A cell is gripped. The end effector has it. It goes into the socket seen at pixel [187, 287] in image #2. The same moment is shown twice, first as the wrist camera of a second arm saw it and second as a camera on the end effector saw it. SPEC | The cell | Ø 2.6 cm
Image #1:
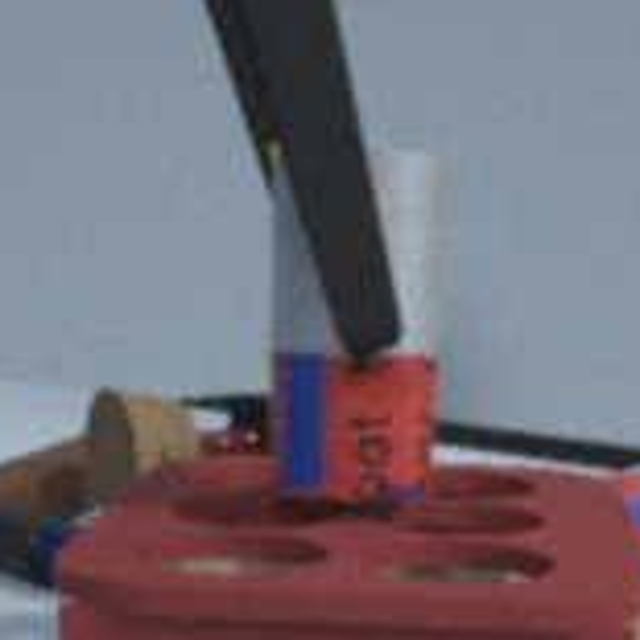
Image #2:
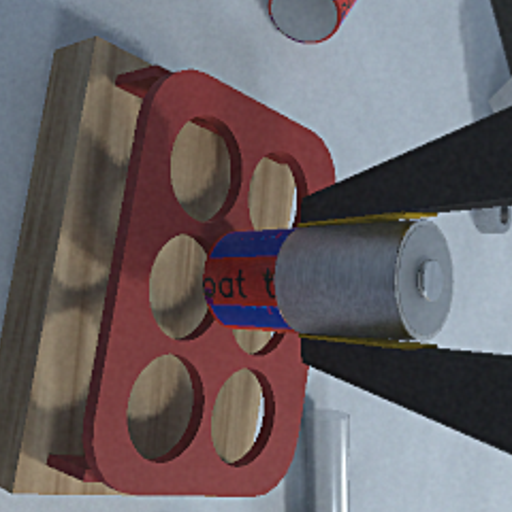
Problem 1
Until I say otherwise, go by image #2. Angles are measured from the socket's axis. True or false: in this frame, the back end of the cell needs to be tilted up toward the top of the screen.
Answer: False
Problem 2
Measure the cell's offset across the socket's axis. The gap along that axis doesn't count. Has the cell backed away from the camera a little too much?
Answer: Yes
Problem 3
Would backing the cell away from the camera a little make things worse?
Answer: Yes
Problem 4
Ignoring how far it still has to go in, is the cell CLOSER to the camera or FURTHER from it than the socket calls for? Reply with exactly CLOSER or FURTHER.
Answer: FURTHER
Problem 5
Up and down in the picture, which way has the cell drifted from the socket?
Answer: Up
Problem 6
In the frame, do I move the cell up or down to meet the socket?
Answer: down
